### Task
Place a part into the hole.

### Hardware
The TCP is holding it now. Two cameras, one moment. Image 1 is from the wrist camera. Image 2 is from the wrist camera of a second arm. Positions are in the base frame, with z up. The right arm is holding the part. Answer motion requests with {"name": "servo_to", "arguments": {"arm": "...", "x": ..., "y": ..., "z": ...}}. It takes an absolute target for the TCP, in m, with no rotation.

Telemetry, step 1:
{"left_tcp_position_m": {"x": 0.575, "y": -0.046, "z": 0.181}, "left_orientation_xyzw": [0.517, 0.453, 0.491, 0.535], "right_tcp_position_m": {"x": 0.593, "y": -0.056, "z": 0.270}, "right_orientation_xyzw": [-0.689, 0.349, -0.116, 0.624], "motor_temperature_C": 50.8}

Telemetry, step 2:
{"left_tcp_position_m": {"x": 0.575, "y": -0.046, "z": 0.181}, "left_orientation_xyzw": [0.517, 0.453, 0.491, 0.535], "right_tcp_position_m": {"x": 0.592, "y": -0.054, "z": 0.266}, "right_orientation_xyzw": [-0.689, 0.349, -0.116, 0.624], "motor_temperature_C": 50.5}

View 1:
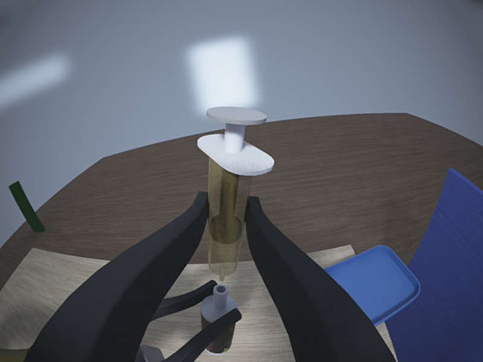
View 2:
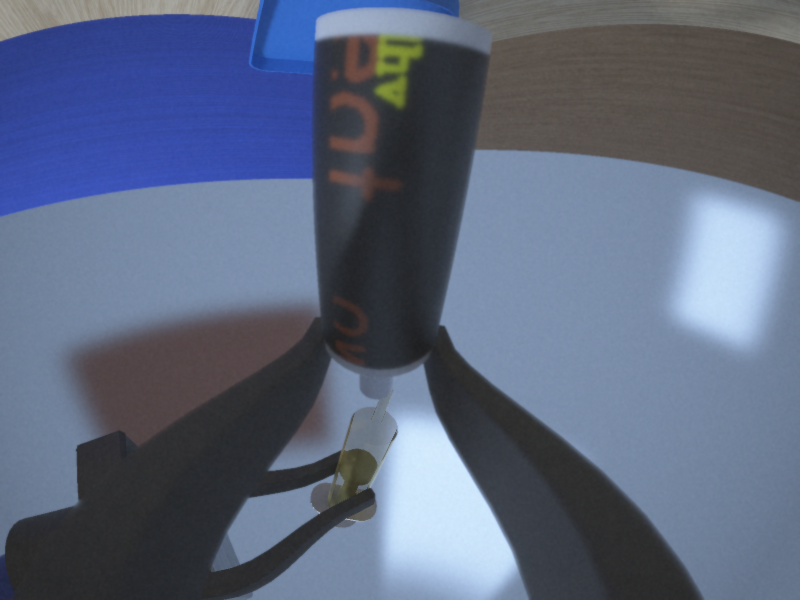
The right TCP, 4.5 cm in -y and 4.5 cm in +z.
{"name": "servo_to", "arguments": {"arm": "right", "x": 0.592, "y": -0.099, "z": 0.311}}
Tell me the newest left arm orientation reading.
[0.517, 0.453, 0.491, 0.535]
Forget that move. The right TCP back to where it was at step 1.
{"name": "servo_to", "arguments": {"arm": "right", "x": 0.593, "y": -0.056, "z": 0.270}}
